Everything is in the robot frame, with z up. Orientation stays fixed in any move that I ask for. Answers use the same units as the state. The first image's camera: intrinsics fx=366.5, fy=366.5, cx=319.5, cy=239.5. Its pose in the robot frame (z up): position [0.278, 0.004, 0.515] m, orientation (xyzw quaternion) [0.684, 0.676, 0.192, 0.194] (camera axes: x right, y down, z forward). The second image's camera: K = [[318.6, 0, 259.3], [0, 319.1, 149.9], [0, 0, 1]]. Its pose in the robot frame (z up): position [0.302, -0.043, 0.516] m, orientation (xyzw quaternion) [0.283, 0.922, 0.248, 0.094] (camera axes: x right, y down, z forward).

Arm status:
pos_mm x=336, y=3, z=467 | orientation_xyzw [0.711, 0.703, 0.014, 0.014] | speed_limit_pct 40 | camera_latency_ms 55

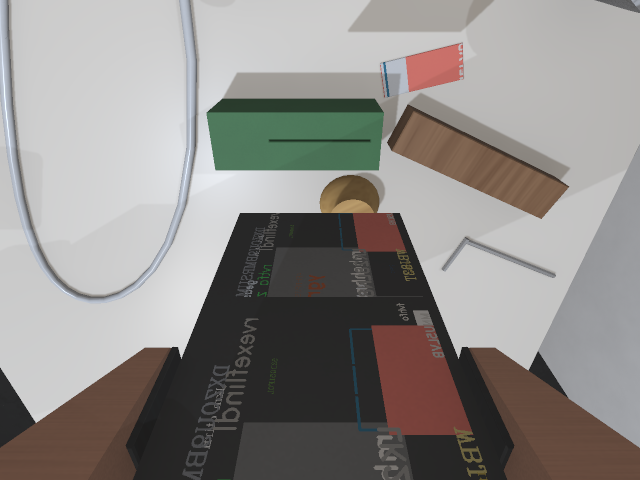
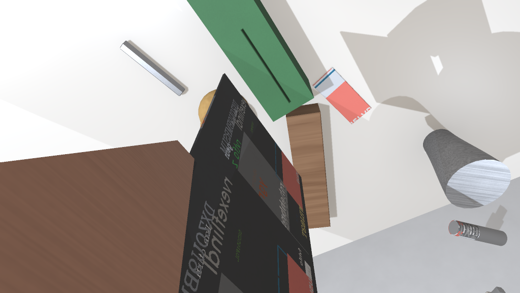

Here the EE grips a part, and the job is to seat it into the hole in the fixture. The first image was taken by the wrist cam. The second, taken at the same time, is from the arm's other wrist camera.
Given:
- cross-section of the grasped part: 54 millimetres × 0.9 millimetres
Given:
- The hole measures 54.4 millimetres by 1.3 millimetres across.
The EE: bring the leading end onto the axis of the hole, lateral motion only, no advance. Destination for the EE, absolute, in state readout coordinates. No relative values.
x=336, y=3, z=467
